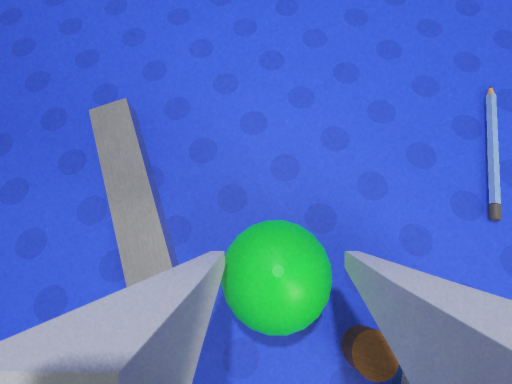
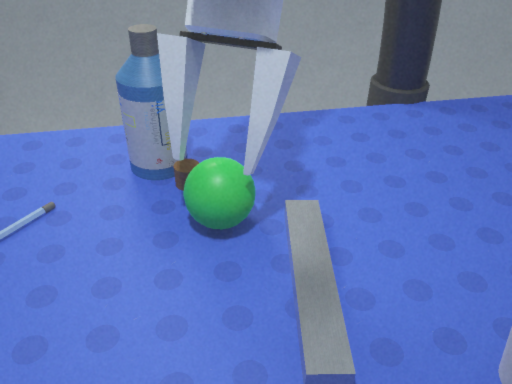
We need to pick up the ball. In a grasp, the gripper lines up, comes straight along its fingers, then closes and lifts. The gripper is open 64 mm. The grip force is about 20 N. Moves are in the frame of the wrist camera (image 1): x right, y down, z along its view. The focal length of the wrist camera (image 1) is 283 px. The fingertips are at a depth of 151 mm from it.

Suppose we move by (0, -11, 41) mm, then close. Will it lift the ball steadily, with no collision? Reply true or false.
false
